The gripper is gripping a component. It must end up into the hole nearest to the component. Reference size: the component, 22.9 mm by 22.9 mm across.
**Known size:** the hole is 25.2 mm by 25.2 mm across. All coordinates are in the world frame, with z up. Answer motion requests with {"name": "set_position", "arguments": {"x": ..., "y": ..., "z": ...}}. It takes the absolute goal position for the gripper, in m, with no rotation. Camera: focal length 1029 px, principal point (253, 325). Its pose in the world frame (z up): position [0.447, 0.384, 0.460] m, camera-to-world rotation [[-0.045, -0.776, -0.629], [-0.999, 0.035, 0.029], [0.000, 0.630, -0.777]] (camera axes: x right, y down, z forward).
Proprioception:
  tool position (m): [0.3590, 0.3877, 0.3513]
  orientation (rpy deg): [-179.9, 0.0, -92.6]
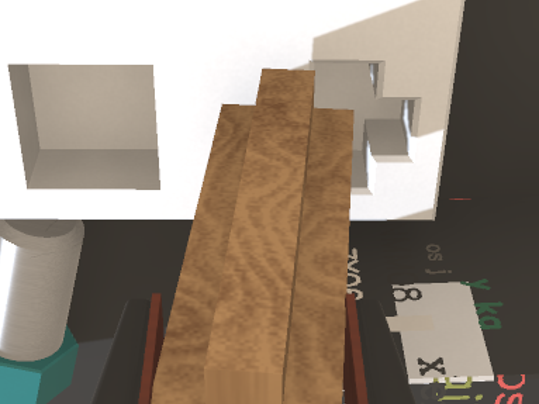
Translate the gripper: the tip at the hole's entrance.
{"name": "set_position", "arguments": {"x": 0.3556, "y": 0.3776, "z": 0.3463}}
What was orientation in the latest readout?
[-179.9, 0.0, -92.6]
